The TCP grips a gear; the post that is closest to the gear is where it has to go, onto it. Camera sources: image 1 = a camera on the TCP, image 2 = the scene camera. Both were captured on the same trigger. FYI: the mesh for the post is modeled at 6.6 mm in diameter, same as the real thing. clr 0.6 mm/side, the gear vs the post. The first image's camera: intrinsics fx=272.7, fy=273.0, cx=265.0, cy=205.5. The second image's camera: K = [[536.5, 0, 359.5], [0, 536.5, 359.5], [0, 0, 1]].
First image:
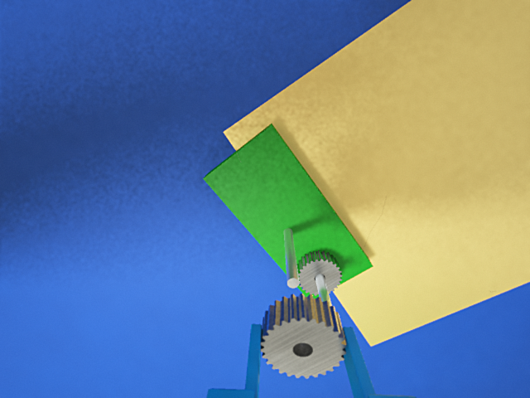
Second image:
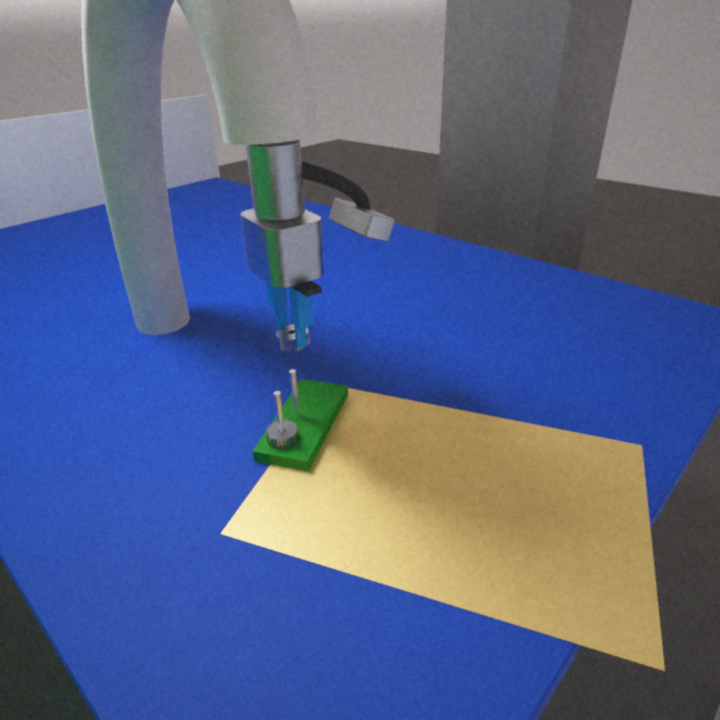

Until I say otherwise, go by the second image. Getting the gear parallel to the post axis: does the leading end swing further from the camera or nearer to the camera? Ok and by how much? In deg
1° further
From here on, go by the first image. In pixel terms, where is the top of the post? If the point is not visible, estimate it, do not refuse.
(293, 283)
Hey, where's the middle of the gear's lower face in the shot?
(301, 323)
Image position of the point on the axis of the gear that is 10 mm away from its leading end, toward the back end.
(302, 344)
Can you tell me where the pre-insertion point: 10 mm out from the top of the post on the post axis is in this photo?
(294, 295)
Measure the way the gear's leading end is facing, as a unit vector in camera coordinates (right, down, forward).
[0.07, -0.41, 0.91]
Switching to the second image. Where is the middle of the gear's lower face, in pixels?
(293, 343)
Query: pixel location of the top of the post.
(292, 371)
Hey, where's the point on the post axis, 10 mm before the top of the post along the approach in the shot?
(291, 363)
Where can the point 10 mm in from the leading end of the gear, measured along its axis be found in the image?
(292, 334)
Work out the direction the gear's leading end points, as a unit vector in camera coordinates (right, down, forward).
[0.07, 0.85, 0.52]
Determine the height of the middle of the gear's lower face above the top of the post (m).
0.033
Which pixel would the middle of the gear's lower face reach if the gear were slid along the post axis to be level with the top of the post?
(296, 370)
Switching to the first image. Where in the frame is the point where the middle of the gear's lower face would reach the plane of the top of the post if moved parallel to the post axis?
(295, 276)
